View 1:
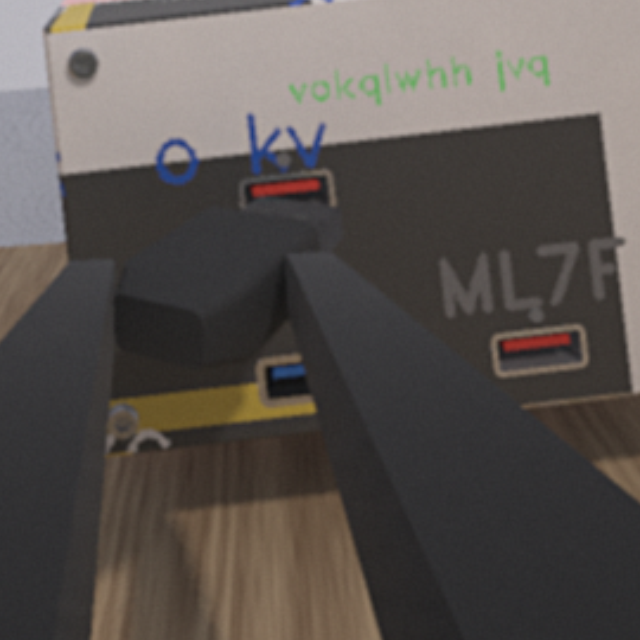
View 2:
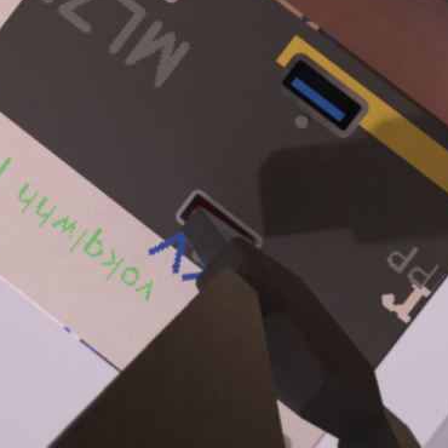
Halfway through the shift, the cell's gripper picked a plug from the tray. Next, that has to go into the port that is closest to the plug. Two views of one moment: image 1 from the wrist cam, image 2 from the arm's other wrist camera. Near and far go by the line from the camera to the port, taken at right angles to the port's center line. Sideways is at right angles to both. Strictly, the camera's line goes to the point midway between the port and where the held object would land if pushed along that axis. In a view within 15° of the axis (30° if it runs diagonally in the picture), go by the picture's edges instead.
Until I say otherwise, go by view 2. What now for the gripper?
Tilt the plug's rear end 26 deg left and 19 deg up in the image, pivoting on its leading end. Roll it 4 deg counterclockwise, as seen from its rear end. Shift the plug 0.9 mm down in the image. Then push it straight in.
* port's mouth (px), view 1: [287, 195]
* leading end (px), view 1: [300, 217]
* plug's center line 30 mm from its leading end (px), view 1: [192, 303]
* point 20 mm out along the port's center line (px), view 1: [312, 240]
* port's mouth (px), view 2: [219, 228]
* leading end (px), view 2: [215, 235]
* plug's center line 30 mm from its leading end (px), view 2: [311, 367]
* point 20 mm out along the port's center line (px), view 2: [209, 262]
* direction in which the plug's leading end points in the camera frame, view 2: [-0.41, -0.32, 0.86]
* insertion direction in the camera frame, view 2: [0.04, 0.01, 1.00]
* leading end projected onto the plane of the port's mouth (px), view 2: [219, 223]
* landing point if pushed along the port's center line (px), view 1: [291, 200]
